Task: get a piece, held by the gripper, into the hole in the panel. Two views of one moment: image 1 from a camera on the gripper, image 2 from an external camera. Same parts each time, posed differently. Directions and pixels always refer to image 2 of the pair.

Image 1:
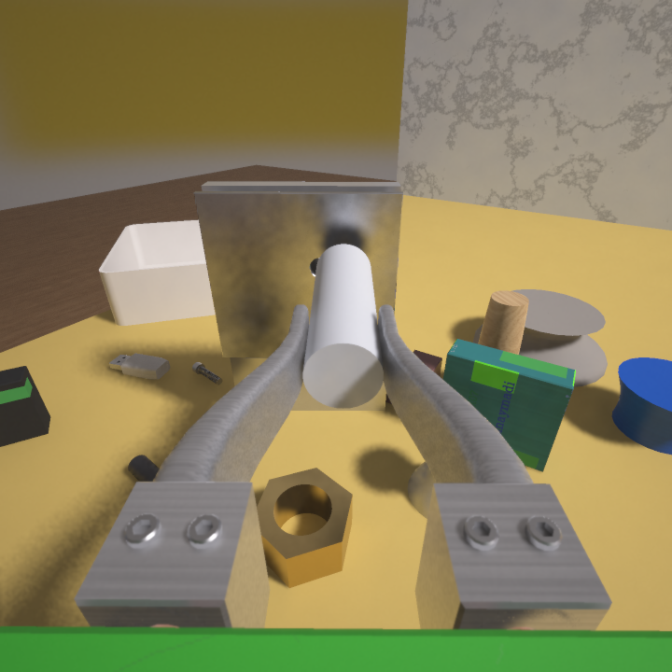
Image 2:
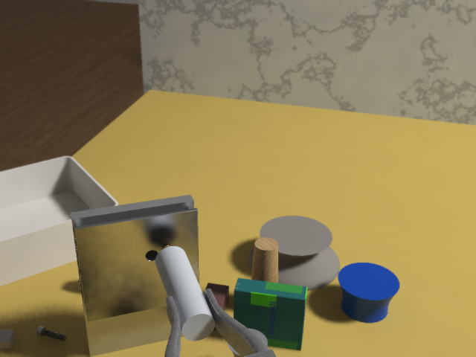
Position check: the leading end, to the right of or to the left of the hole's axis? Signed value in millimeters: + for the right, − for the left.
12
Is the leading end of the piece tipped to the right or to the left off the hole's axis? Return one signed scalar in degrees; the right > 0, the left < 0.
0
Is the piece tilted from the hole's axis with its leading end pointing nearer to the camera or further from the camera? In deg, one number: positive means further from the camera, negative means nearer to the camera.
0
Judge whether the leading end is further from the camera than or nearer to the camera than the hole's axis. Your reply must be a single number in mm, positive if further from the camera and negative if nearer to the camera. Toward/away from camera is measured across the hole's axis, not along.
-2

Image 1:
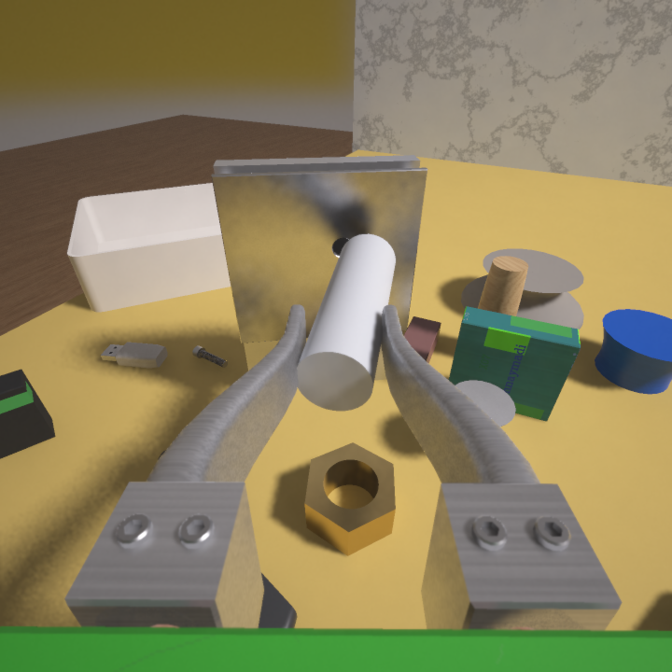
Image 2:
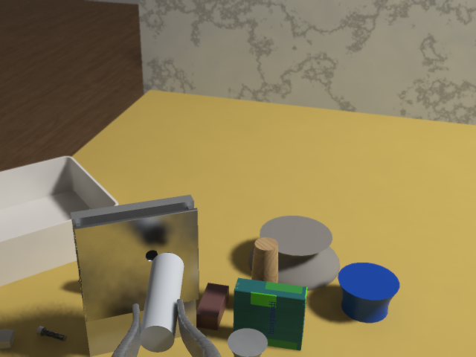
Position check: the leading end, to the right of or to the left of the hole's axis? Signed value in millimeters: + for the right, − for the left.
12
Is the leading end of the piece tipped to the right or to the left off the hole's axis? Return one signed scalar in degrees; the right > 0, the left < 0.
17
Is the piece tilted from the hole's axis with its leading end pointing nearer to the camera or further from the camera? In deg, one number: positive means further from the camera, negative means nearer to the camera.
5
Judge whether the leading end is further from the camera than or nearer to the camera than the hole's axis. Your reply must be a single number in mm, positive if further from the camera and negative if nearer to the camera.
0

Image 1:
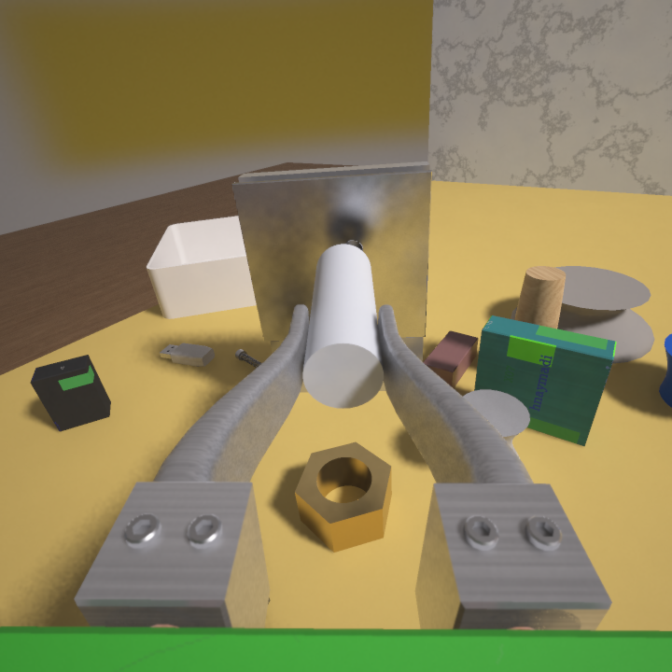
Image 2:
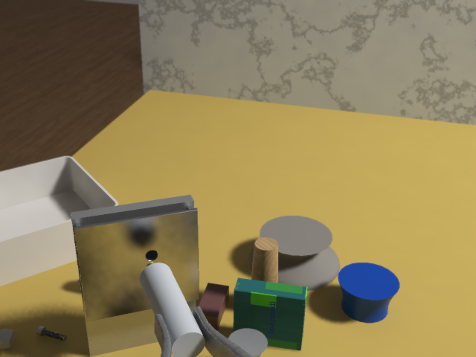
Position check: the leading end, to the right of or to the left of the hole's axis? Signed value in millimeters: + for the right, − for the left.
-3
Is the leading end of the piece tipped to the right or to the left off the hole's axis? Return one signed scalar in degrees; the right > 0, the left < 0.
-3
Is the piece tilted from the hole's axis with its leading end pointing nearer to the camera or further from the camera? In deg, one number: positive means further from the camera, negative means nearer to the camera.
0
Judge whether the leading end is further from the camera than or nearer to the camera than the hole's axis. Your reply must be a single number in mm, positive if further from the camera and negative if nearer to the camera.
-1
